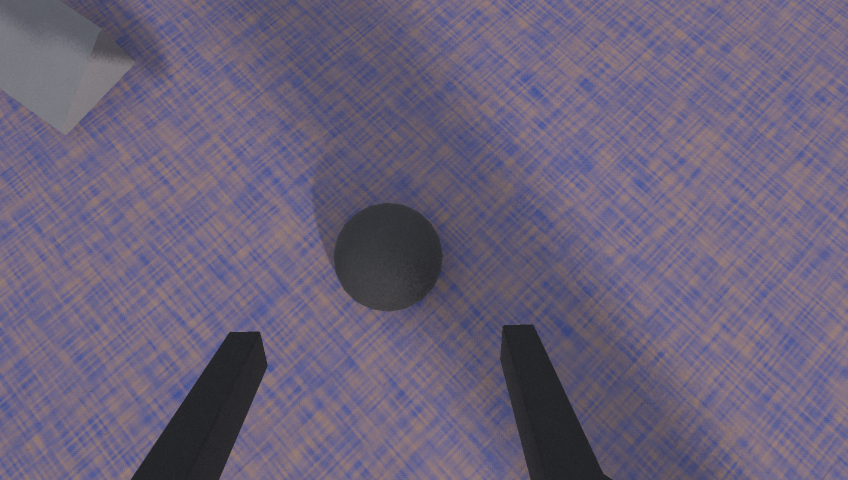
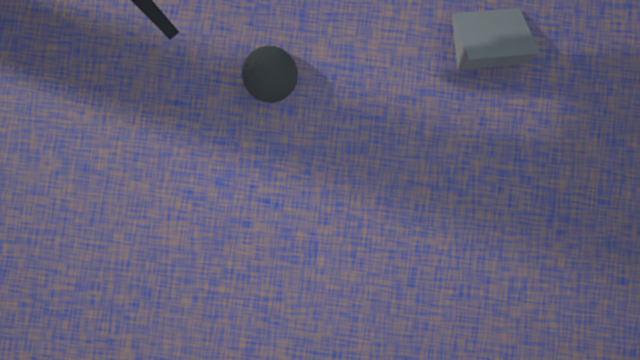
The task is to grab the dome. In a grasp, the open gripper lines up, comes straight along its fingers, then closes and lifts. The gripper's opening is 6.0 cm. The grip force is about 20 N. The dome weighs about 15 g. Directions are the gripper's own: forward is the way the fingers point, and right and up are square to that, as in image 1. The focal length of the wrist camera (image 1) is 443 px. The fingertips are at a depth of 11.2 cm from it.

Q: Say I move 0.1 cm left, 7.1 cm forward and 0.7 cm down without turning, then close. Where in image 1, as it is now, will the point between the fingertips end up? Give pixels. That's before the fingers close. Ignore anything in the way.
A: (392, 243)

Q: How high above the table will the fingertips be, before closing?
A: 1.2 cm

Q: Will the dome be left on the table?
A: No
